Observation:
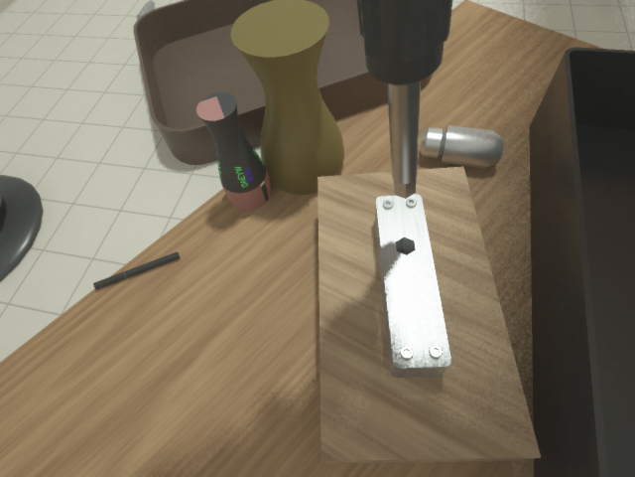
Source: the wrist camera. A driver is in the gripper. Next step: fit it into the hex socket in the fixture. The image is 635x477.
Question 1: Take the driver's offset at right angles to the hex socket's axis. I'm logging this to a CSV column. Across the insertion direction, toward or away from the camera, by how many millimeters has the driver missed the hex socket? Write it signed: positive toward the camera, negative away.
-7

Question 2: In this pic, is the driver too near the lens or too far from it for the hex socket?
Too far

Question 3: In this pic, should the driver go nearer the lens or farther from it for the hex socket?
Nearer

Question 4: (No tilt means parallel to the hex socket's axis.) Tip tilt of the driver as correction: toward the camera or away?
As correction, the tip should be tilted 3° toward the camera.

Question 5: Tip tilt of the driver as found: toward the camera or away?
As found, the tip is tilted 3° away from the camera.

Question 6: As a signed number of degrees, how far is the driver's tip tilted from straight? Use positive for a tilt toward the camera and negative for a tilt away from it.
-3°

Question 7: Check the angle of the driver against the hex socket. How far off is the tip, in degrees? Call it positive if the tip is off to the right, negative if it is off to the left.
+5°

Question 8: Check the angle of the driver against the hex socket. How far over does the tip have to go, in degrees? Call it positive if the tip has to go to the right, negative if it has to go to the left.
-5°

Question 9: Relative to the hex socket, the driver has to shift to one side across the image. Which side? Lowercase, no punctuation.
right
